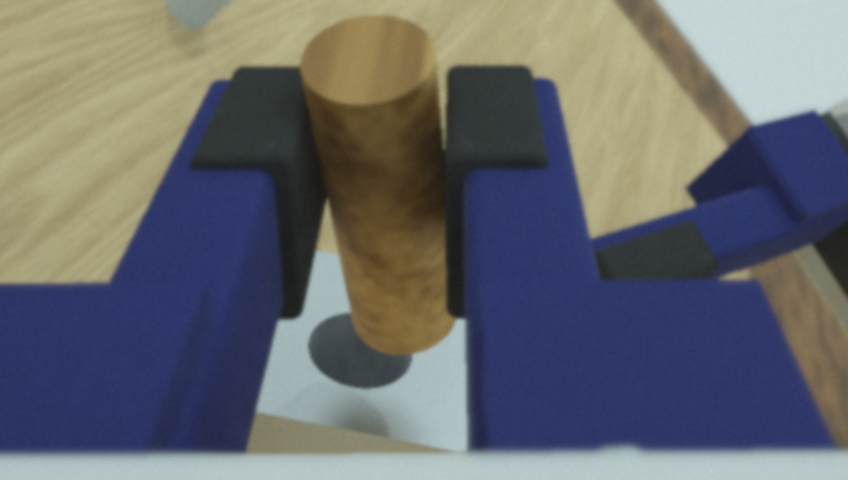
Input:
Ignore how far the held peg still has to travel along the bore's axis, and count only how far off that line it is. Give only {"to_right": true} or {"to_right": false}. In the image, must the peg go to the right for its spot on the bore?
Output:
{"to_right": false}
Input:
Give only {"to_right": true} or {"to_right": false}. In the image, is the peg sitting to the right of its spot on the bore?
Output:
{"to_right": true}
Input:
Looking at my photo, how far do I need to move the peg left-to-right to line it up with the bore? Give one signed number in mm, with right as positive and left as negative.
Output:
-5.1 mm
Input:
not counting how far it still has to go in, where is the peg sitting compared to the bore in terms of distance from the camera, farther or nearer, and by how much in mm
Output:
nearer, 4.1 mm
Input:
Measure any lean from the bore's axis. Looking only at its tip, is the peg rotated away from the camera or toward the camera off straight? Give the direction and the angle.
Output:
Away from the camera, 14°
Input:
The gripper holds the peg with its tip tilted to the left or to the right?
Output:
The tip is tilted to the right.
